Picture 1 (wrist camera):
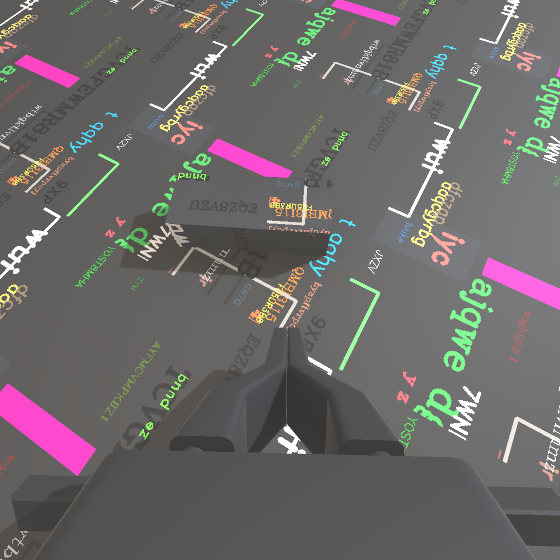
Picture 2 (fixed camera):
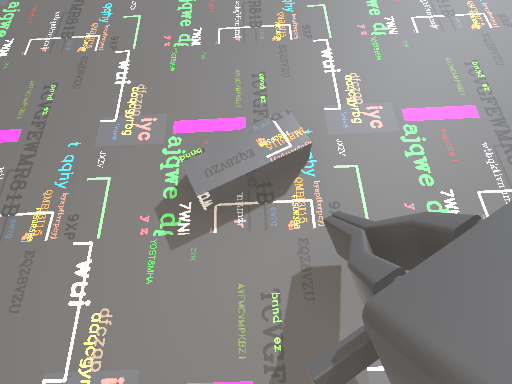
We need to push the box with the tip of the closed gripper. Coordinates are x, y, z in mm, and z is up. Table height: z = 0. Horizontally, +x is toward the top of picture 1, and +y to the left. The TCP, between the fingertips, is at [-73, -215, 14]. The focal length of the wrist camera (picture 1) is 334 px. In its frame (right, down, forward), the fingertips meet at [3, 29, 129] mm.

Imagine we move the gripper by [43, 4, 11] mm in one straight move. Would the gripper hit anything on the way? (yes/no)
no
